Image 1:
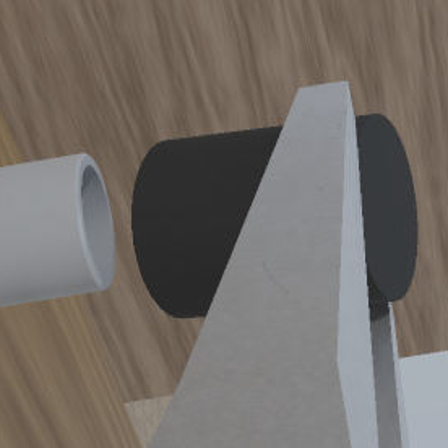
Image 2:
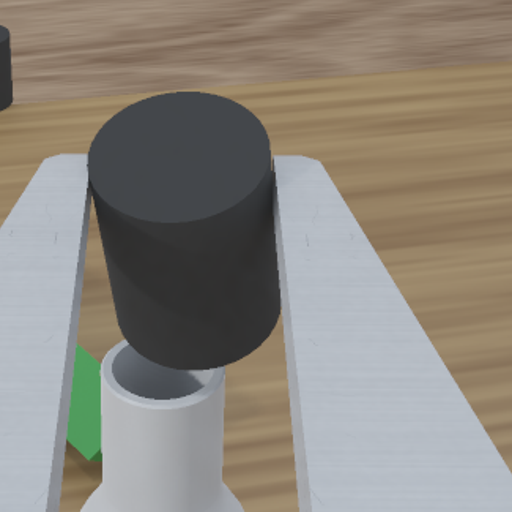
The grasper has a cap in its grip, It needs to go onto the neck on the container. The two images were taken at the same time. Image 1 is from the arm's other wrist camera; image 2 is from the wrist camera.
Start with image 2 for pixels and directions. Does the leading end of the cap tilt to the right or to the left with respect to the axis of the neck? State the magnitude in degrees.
Right, 5.8 deg
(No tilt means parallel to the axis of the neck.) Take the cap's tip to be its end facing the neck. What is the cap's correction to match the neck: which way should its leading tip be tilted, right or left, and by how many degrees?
Left, 5.8 degrees
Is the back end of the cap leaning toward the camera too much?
Yes
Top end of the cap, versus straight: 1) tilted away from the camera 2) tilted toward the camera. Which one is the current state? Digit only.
2
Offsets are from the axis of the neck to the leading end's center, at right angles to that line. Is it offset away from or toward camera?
Away
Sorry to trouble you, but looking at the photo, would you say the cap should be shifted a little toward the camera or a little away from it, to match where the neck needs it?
toward
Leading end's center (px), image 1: (173, 228)
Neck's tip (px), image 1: (97, 220)
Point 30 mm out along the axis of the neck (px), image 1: (389, 172)
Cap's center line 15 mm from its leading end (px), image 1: (307, 215)
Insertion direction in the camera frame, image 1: [-0.99, 0.17, 0.04]
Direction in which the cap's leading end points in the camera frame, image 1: [-0.94, 0.12, 0.33]
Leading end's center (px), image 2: (198, 303)
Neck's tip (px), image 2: (162, 366)
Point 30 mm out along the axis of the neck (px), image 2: (163, 130)
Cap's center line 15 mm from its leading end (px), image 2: (186, 212)
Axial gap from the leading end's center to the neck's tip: 6.8 mm
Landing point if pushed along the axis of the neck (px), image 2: (198, 353)
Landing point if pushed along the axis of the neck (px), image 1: (110, 239)
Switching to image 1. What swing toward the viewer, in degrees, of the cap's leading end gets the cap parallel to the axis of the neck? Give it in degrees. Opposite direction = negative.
16.7
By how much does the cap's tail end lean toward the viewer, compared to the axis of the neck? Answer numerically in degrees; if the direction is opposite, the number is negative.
16.7
